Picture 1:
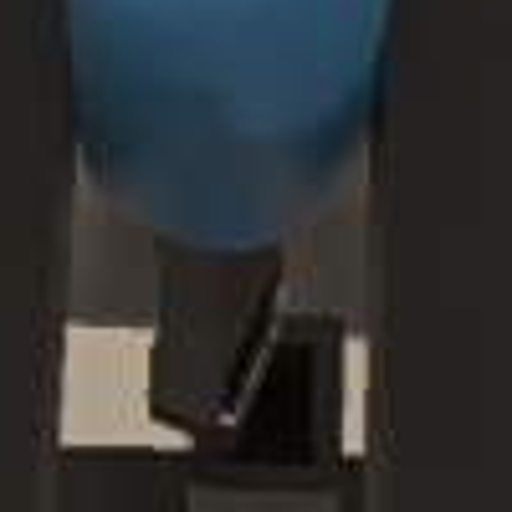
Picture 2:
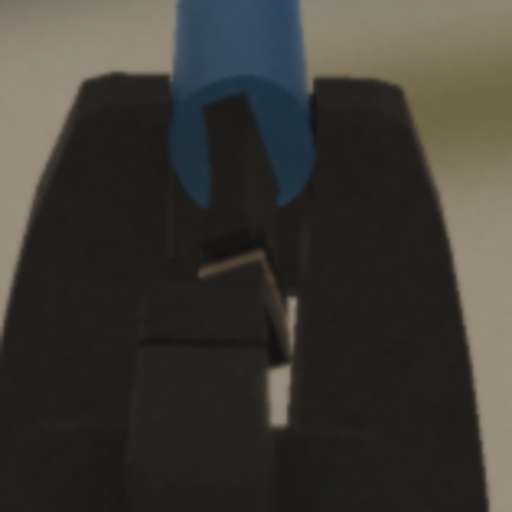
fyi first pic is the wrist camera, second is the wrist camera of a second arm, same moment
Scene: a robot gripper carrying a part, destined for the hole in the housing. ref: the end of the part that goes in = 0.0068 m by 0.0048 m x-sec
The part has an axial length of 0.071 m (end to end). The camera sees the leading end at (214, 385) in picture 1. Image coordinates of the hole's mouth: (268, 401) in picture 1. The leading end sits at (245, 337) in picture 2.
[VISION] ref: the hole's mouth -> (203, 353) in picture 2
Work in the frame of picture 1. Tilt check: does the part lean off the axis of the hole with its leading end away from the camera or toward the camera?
Toward
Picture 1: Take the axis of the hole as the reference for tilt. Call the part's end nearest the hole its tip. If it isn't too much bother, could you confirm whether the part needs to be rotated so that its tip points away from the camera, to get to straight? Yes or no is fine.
Yes
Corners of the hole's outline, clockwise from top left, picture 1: (225, 339), (315, 343), (313, 464), (221, 460)
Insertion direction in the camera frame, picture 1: [0.02, 0.38, 0.93]
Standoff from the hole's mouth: 2.4 mm
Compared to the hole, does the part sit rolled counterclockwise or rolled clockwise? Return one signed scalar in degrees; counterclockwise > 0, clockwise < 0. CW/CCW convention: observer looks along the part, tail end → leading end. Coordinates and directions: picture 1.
-20.8
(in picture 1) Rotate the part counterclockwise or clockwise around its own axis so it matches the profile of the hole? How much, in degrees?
Counterclockwise, 20.8°
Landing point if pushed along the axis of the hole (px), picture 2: (245, 353)
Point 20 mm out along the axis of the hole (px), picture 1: (280, 275)
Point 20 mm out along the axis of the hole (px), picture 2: (206, 236)
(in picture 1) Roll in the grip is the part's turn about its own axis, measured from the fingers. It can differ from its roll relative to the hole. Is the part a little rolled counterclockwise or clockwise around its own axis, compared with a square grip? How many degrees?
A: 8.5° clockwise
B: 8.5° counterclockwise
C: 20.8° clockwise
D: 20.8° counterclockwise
C
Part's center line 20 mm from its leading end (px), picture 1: (220, 226)
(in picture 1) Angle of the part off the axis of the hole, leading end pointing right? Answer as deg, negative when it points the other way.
-0.1
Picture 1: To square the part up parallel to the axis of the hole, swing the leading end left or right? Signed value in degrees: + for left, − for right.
-0.1
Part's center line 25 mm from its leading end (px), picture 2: (242, 181)
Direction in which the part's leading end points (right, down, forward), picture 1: [0.01, 0.44, 0.90]
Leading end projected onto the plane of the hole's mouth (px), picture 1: (214, 398)
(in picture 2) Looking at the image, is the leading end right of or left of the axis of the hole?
Right
